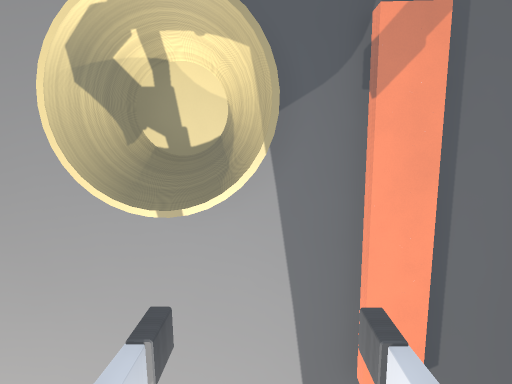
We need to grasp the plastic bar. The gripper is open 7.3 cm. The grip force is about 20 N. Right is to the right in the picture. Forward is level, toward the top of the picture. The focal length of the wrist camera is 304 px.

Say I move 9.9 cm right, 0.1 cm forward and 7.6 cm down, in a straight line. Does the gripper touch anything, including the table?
No.

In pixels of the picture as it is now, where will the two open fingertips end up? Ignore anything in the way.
[362, 257] and [479, 257]

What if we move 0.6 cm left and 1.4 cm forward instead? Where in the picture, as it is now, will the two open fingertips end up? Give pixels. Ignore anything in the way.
[155, 294] and [343, 294]

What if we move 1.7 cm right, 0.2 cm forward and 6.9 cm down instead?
[233, 258] and [351, 258]

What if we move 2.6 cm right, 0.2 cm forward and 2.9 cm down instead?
[242, 290] and [394, 290]

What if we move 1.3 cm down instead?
[182, 309] and [349, 310]
